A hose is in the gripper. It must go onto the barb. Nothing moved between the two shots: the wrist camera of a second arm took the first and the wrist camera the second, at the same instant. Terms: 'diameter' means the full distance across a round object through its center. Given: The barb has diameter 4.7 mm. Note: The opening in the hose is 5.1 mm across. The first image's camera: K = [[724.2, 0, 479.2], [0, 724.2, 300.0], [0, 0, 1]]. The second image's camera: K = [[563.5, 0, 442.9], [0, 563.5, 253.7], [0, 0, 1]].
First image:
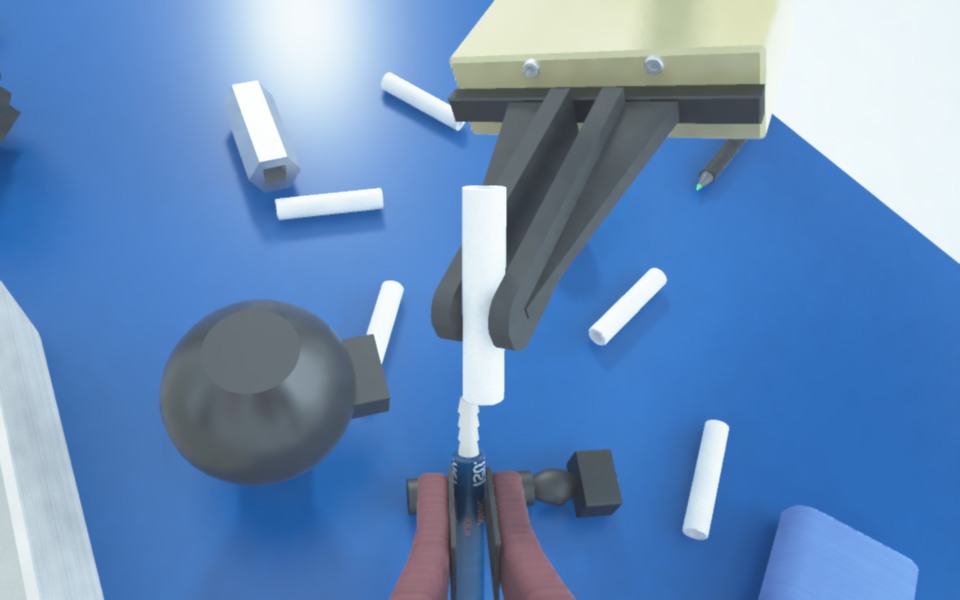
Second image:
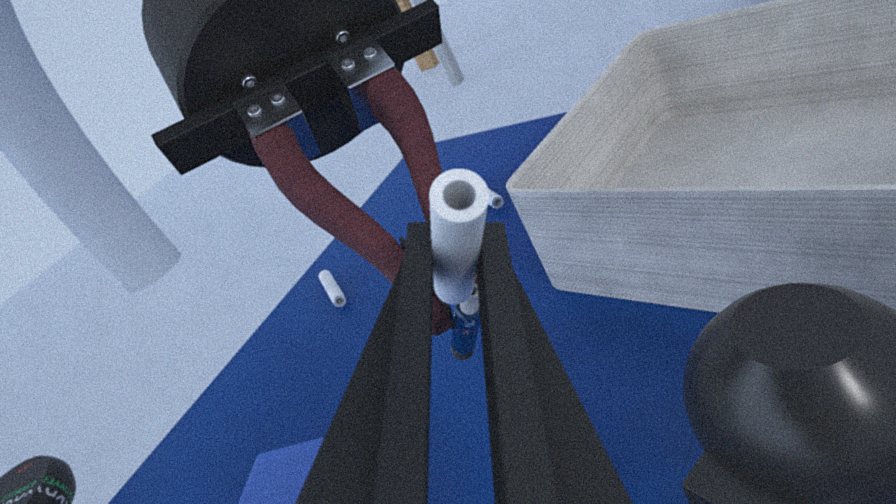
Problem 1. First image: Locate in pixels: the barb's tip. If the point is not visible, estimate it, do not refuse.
(468, 398)

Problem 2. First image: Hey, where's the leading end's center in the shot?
(483, 398)

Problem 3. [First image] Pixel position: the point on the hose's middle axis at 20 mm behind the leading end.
(483, 309)

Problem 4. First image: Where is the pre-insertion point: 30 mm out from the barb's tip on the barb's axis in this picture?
(468, 266)

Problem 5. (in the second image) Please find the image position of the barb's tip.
(471, 290)

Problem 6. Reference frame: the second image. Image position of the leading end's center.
(453, 285)

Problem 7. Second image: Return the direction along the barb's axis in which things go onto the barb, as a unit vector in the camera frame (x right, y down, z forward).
[0.00, 0.35, 0.94]

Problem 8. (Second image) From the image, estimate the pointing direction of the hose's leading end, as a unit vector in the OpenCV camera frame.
[0.00, 0.35, 0.94]

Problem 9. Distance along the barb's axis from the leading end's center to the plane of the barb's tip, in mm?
1 mm

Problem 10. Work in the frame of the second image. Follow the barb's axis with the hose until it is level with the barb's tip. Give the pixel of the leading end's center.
(453, 287)

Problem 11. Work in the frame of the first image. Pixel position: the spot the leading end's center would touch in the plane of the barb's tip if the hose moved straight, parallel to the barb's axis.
(483, 402)

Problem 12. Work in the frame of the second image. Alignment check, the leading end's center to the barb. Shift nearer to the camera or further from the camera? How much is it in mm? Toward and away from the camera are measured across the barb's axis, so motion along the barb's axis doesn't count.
0 mm

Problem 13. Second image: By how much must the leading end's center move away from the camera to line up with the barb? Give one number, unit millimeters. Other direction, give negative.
0

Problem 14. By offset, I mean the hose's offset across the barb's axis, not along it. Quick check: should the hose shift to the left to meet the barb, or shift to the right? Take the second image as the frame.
It should shift to the right.

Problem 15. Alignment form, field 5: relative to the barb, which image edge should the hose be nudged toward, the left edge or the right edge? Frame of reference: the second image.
Right edge

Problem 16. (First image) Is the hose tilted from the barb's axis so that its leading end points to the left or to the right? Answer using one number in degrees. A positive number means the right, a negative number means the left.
0

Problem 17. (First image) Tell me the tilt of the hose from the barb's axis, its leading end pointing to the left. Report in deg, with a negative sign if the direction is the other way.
0
